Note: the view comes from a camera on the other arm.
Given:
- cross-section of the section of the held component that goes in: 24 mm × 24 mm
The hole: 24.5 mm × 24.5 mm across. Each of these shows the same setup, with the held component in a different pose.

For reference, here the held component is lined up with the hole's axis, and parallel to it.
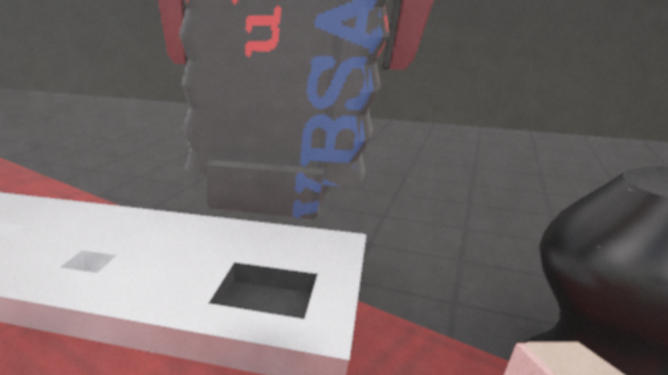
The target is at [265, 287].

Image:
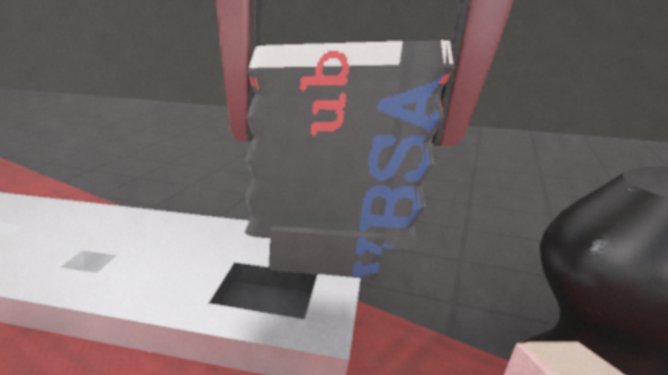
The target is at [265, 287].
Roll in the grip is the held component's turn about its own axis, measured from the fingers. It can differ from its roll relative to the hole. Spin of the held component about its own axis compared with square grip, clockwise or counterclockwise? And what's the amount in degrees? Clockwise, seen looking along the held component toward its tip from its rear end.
1° counterclockwise
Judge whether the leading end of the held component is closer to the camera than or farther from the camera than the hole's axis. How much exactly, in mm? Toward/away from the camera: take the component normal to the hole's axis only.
0.3 mm closer
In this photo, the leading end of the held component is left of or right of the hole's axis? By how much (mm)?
14.2 mm right
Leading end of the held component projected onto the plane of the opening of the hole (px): [320, 293]
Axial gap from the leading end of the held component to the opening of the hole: 9.8 mm

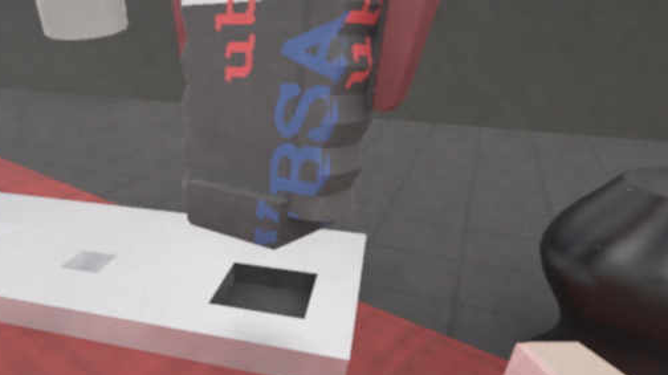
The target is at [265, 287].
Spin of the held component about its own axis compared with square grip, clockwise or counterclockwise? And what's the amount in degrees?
0°
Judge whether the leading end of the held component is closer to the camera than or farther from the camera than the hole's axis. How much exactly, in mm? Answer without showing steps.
6.6 mm closer
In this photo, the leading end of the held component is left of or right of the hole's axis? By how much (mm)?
2.0 mm left
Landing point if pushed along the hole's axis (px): [257, 300]
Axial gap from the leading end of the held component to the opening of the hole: 20.0 mm

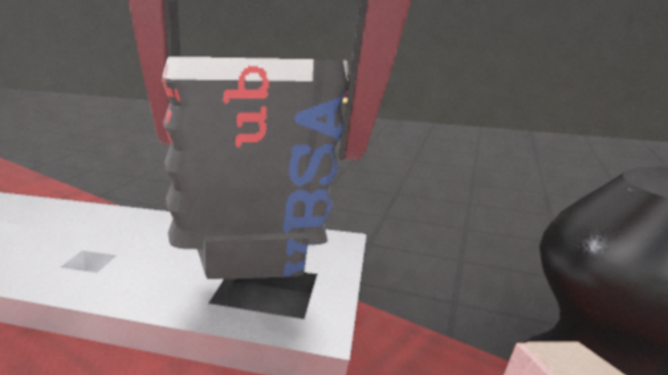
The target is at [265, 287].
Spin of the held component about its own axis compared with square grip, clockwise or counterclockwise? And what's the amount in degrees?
26° counterclockwise
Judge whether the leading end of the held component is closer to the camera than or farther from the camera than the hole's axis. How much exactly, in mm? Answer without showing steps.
1.0 mm farther
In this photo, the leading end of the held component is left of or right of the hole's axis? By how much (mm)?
5.7 mm left
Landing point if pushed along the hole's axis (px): [244, 284]
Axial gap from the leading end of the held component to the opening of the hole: 7.3 mm

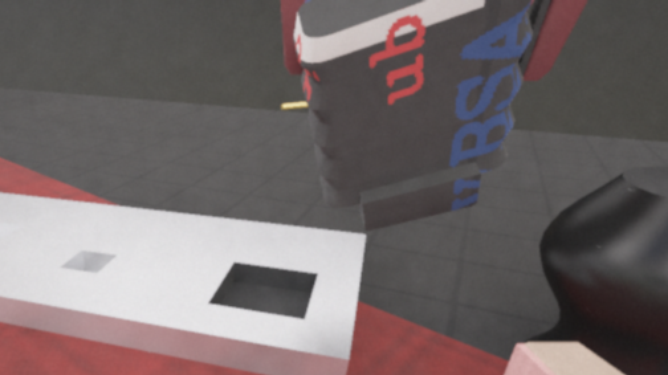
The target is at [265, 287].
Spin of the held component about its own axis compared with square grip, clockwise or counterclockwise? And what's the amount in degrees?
15° counterclockwise
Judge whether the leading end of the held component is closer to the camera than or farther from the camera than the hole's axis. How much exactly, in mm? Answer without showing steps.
15.3 mm farther
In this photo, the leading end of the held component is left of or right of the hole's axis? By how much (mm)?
30.8 mm right
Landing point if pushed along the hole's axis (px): [385, 275]
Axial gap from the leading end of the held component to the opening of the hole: 24.4 mm

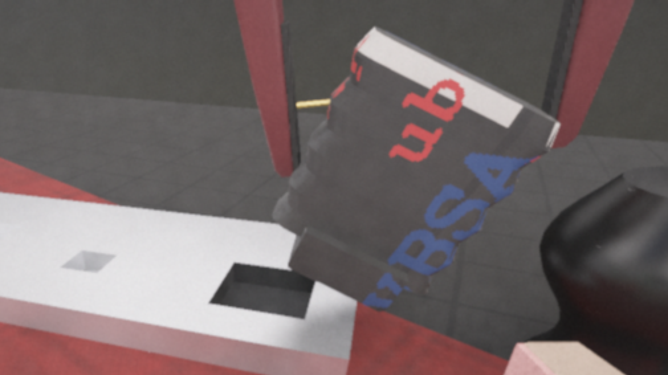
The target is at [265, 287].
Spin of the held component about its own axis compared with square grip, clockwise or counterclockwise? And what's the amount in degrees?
1° clockwise
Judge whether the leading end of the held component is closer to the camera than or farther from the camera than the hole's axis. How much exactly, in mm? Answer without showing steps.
2.6 mm closer
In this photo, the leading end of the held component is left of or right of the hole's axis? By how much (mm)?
16.9 mm right
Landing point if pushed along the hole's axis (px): [331, 299]
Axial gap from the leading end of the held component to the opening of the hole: 9.3 mm

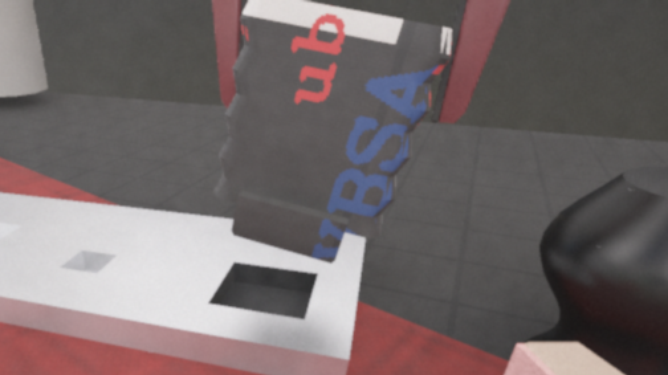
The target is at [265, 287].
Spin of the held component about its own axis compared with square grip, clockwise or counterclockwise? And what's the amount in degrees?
10° counterclockwise
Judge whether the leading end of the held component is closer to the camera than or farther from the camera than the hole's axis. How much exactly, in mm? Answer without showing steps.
0.0 mm
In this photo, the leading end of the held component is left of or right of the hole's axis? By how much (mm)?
5.2 mm right
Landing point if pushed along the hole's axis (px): [285, 289]
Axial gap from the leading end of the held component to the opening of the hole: 16.0 mm
